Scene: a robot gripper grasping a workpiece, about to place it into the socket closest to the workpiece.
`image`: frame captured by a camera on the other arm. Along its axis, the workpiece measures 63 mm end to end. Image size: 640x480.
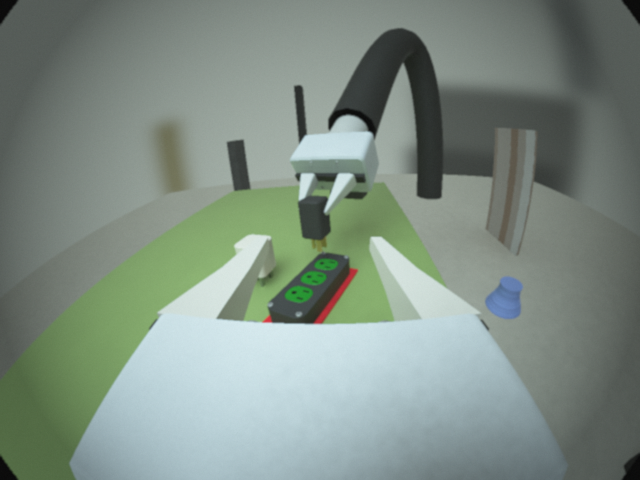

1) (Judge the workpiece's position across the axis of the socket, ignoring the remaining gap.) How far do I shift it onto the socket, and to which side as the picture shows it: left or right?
8 mm to the right
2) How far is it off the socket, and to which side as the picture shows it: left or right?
8 mm to the left
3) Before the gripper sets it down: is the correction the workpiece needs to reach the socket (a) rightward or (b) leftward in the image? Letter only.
a
